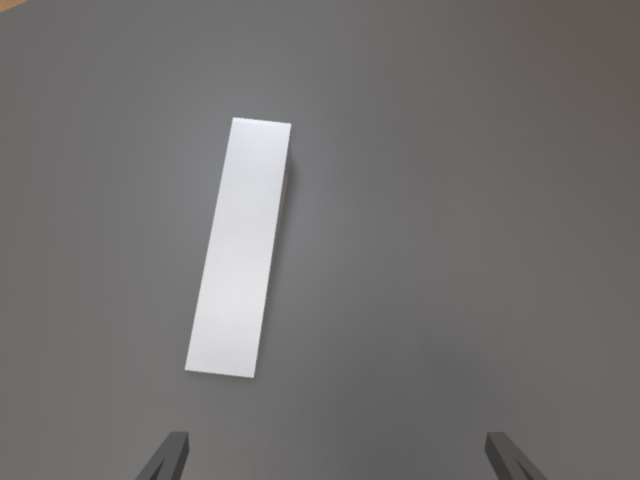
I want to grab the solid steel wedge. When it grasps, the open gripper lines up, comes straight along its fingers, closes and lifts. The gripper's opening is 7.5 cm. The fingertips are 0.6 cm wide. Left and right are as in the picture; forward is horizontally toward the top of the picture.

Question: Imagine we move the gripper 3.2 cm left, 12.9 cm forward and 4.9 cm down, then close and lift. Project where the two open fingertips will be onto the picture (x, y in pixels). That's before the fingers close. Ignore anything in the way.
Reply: [178, 150] and [336, 154]

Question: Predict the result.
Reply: It's held firmly, and lifts cleanly.

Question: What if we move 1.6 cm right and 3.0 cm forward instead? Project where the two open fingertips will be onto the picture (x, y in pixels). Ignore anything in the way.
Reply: [262, 324] and [524, 326]

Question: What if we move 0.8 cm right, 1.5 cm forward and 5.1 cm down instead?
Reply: [247, 405] and [450, 406]

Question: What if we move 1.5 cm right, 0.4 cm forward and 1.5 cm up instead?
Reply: [242, 414] and [568, 415]

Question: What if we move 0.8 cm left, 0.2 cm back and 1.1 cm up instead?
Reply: [139, 449] and [468, 449]

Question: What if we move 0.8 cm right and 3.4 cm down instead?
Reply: [237, 448] and [471, 448]

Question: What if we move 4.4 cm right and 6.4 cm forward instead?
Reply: [355, 221] and [586, 226]
